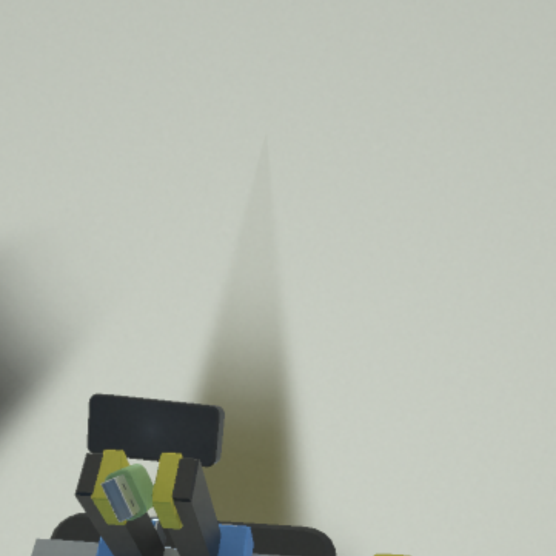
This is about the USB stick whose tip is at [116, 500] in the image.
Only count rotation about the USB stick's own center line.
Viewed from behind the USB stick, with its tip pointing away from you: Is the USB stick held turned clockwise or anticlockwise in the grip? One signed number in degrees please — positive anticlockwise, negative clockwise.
-26
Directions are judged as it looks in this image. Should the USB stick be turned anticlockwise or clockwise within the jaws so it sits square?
clockwise
